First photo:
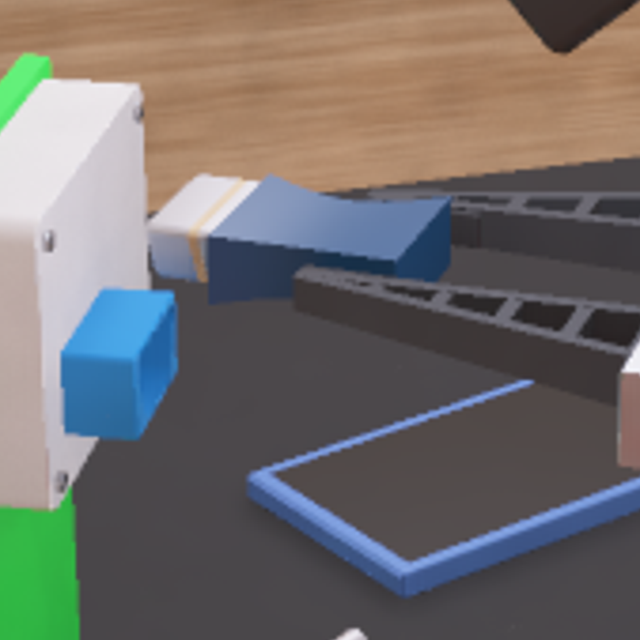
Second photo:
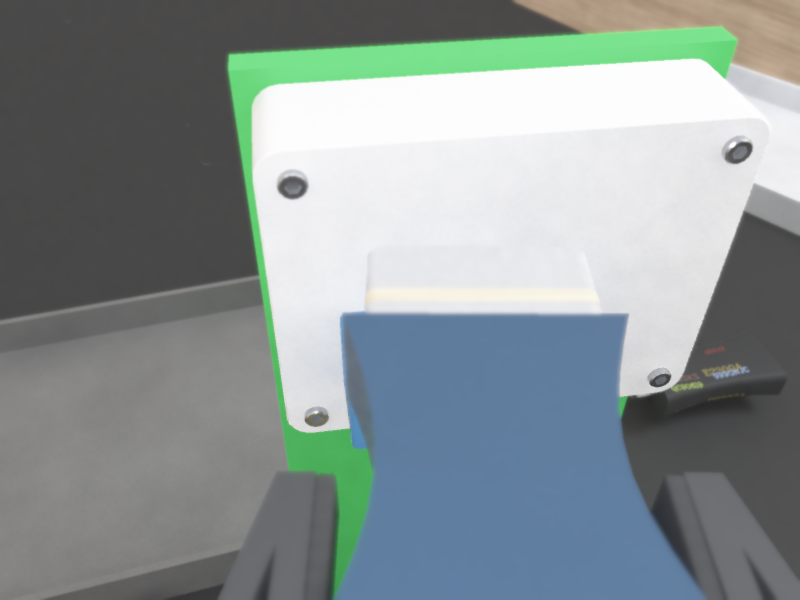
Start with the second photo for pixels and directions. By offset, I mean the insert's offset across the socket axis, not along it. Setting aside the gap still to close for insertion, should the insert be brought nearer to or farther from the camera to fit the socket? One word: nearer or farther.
farther
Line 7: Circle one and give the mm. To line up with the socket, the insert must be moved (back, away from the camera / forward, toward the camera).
Back, away from the camera, 28.1 mm
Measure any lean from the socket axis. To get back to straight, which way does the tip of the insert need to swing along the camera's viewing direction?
Toward the camera
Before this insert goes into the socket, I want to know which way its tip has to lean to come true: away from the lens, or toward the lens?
Toward the lens
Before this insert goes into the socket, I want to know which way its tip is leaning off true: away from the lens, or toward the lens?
Away from the lens
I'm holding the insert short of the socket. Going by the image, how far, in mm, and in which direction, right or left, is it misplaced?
8.3 mm, right
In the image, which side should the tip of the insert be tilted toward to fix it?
Left
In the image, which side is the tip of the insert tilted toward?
Right
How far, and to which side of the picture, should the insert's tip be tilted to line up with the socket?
8° to the left
